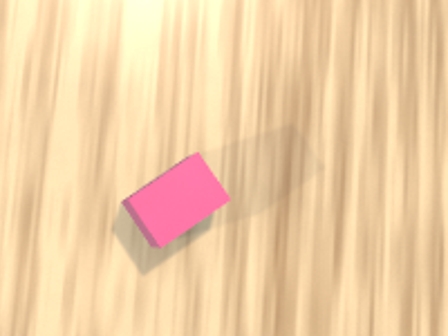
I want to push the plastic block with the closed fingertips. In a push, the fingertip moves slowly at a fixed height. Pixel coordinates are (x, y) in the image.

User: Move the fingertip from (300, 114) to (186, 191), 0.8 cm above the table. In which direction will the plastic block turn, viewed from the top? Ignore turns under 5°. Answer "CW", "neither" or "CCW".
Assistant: neither
